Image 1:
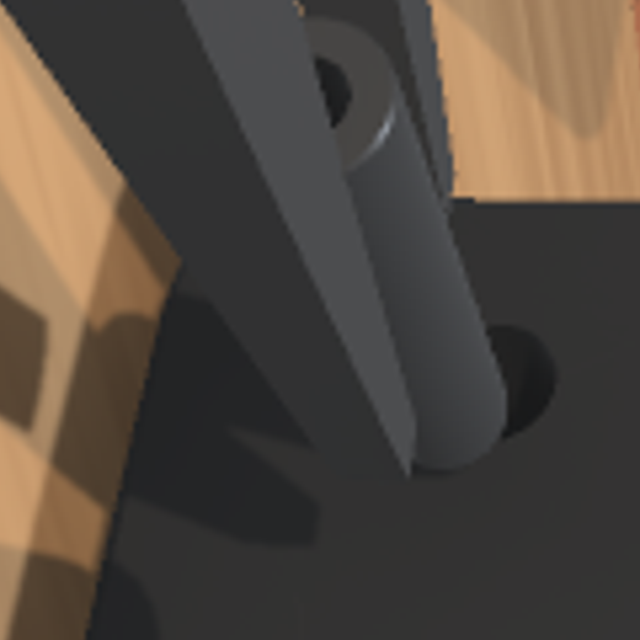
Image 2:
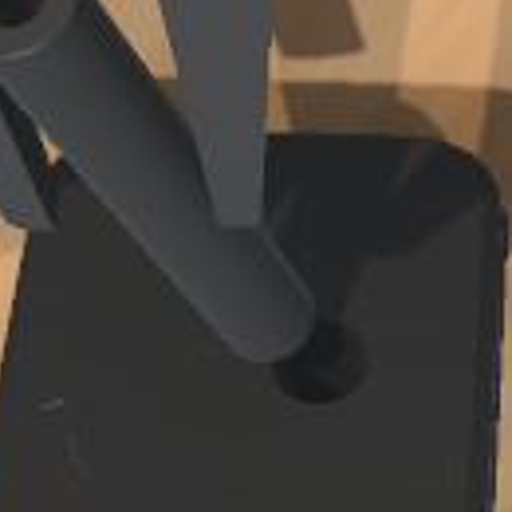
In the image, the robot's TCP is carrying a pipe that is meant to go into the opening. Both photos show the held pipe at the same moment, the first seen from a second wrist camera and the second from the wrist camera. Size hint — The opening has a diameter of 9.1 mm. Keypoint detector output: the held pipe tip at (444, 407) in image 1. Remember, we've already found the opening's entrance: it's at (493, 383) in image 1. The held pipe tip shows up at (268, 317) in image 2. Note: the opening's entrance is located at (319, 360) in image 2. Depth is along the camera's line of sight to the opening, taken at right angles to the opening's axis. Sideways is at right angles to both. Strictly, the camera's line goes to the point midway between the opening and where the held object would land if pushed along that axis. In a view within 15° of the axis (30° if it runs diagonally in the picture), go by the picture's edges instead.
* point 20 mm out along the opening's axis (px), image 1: (409, 240)
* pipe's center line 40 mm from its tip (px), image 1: (358, 215)
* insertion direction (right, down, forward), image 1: [0.15, 0.33, 0.93]
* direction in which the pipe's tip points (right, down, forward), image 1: [-0.04, 0.13, 0.99]
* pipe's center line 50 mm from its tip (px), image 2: (57, 52)
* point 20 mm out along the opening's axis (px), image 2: (304, 234)
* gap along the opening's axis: 5.0 mm
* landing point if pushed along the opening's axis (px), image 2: (273, 346)
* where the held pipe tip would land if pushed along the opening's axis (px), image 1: (464, 439)

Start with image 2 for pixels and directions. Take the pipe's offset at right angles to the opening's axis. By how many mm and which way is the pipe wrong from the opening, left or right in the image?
4.0 mm left

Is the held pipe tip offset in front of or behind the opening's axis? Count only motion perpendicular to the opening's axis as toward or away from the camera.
behind

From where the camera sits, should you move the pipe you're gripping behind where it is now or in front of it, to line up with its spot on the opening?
In front

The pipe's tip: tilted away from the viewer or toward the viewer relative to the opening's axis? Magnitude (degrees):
away, 9°

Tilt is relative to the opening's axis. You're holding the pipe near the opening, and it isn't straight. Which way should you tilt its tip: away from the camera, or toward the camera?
toward

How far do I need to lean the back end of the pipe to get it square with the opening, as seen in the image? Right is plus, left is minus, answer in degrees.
13°

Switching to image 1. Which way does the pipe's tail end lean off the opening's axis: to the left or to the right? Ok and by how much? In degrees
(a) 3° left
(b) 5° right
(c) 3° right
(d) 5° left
c
